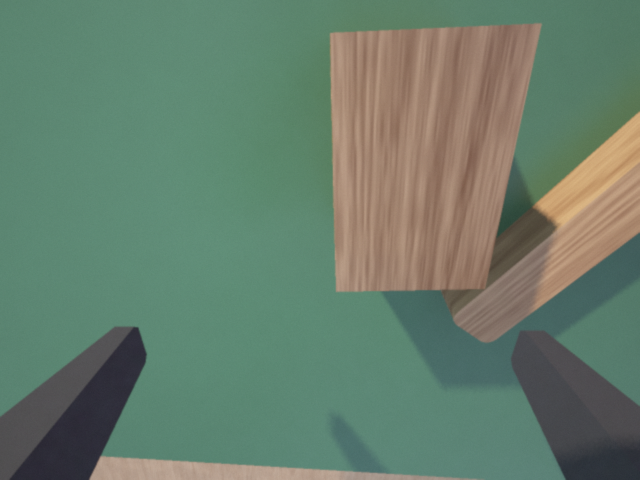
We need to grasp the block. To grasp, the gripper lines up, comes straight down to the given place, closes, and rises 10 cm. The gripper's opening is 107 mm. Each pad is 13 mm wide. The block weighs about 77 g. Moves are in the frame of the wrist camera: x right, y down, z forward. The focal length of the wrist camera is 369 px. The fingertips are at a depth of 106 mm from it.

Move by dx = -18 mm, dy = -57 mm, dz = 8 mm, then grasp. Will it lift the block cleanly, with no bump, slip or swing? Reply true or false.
false

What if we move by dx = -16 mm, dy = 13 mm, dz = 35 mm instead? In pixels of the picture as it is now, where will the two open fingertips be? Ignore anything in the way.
[145, 350] and [425, 353]

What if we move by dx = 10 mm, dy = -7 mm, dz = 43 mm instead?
[217, 295] and [483, 297]

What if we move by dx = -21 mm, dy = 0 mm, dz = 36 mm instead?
[132, 315] and [409, 318]

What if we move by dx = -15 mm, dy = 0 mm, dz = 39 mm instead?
[152, 314] and [424, 316]
